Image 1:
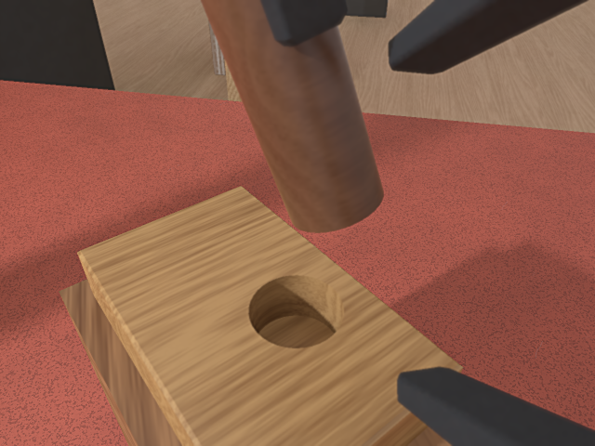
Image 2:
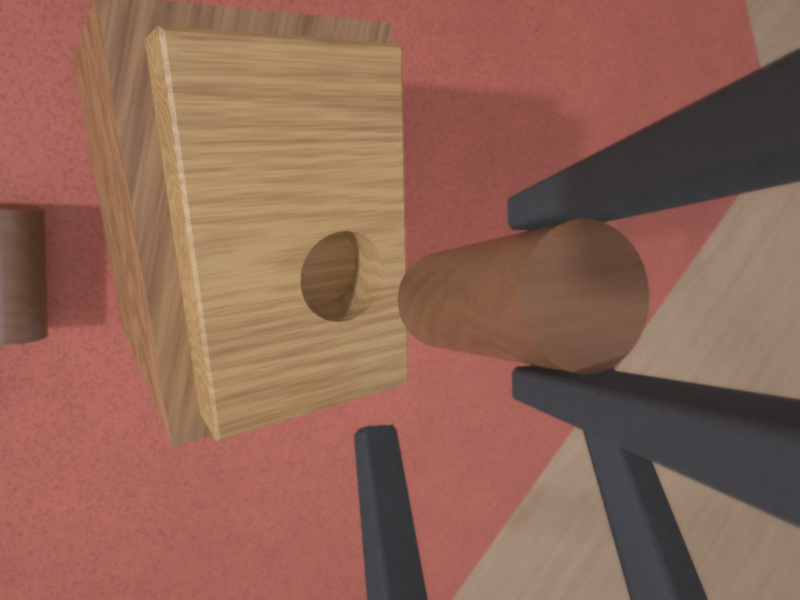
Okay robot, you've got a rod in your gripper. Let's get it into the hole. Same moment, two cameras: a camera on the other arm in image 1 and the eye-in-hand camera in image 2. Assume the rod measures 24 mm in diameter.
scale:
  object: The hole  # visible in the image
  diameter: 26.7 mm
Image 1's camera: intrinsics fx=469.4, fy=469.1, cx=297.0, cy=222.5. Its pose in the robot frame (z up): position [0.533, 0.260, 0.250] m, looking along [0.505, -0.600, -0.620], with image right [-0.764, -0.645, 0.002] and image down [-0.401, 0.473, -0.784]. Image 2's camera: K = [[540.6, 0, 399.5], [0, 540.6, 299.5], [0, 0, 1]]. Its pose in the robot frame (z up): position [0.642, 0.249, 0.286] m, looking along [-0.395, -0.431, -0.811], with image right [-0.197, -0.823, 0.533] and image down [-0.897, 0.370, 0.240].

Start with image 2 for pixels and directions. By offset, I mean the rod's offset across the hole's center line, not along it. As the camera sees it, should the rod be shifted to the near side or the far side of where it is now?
the near side

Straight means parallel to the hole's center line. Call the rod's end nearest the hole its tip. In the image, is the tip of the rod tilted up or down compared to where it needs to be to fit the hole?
down

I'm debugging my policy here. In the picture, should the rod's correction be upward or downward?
Downward

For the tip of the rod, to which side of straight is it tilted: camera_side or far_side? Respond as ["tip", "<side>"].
["tip", "far_side"]
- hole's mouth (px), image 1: (296, 308)
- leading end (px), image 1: (336, 203)
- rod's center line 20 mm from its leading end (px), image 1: (311, 131)
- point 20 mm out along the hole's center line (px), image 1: (296, 255)
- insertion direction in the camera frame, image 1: [0.00, 0.78, 0.62]
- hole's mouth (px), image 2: (343, 277)
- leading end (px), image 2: (442, 300)
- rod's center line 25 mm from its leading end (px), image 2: (491, 298)
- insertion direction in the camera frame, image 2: [-0.53, -0.24, 0.81]
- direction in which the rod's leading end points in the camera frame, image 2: [-0.33, 0.01, 0.94]
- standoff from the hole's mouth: 31.7 mm
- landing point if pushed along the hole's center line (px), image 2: (379, 274)
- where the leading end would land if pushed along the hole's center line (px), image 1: (330, 292)

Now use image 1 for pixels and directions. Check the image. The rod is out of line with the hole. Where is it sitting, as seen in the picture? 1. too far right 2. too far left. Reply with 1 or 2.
1
